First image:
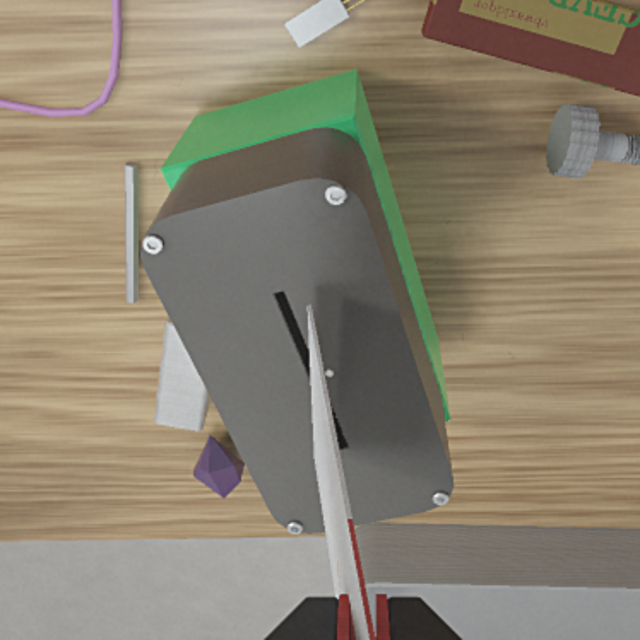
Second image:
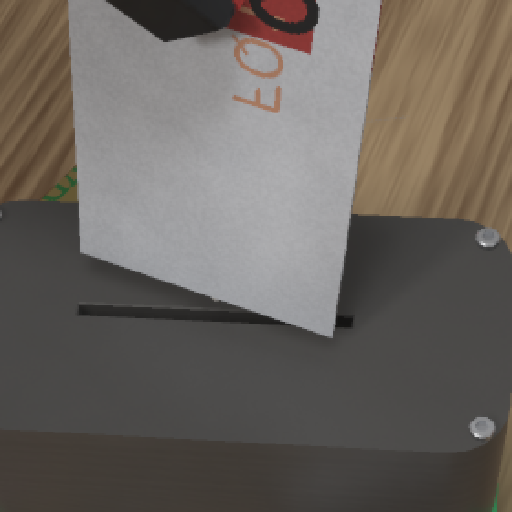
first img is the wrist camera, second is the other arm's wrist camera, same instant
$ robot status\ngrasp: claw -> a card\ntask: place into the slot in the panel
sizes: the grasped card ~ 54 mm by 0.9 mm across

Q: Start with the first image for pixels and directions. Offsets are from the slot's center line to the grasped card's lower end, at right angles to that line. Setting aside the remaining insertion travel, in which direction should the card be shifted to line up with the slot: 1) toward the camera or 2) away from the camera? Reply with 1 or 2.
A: 2

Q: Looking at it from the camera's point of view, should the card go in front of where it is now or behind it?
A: behind

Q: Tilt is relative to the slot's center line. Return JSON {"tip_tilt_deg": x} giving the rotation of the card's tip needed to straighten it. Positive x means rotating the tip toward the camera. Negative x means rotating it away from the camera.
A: {"tip_tilt_deg": -2}

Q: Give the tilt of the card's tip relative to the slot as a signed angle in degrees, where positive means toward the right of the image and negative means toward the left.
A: -11°

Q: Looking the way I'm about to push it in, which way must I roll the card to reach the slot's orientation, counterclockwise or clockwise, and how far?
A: Counterclockwise, 16°.

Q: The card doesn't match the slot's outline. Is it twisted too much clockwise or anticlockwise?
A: clockwise
